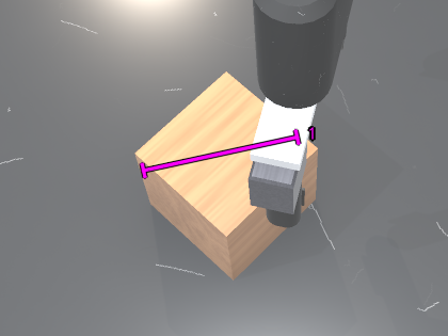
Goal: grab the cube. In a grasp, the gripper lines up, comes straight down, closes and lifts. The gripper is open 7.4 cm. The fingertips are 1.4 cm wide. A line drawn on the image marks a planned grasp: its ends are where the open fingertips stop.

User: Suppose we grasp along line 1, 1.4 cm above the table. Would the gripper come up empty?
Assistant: Yes
